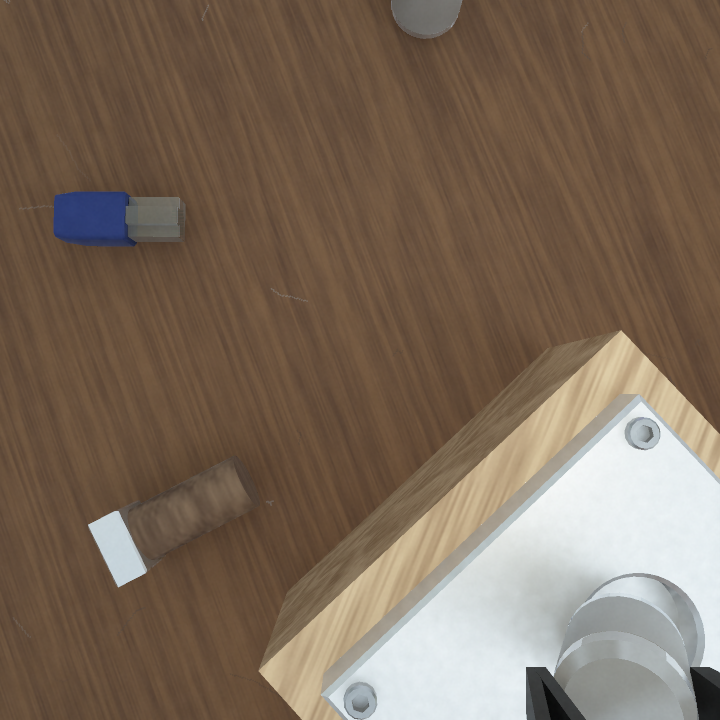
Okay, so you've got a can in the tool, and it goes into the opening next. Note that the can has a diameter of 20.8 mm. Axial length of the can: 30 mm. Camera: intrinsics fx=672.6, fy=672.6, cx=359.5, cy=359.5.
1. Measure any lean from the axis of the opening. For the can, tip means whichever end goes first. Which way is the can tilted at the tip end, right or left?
Right
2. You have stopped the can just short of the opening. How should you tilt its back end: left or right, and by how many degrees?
Right, 22°
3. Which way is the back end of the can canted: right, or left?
It's canted left.
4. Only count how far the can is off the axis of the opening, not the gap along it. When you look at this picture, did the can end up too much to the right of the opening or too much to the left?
left
